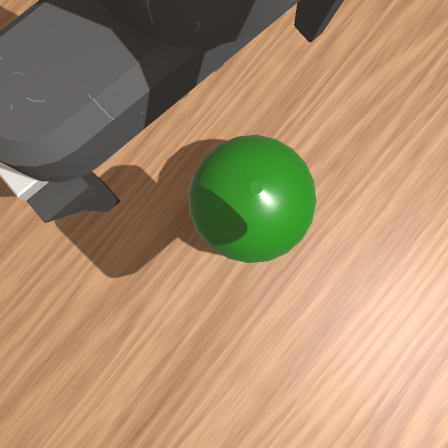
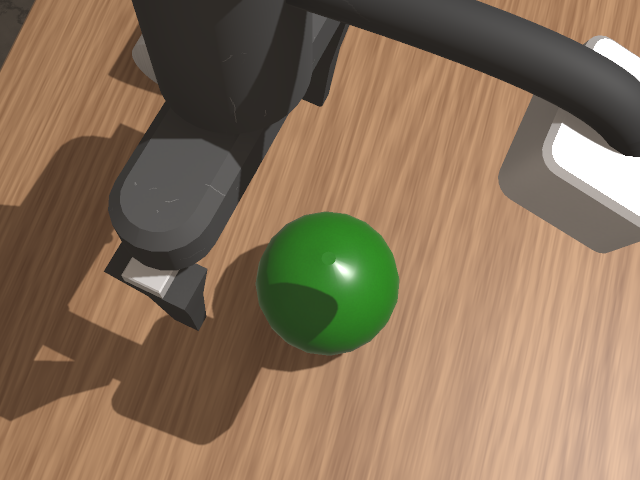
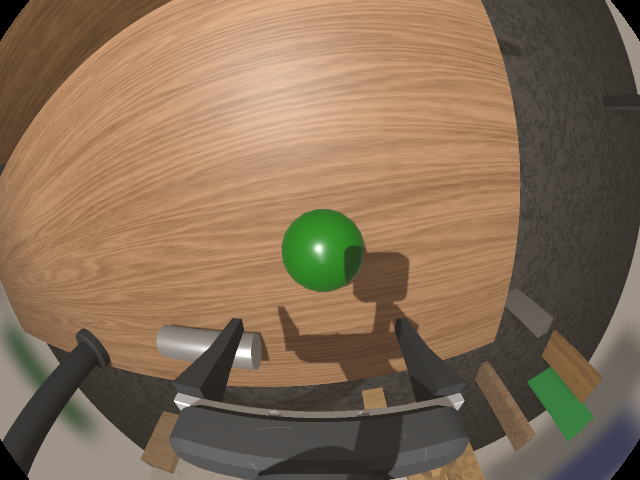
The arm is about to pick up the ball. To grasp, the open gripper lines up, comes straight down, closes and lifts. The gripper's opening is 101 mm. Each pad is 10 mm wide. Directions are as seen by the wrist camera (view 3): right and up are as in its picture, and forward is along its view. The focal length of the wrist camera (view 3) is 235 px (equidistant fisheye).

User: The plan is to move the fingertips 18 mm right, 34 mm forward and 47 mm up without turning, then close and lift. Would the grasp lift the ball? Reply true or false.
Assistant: true

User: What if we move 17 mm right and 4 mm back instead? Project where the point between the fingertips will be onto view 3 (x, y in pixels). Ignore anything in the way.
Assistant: (346, 328)

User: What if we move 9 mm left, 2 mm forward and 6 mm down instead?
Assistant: (305, 334)
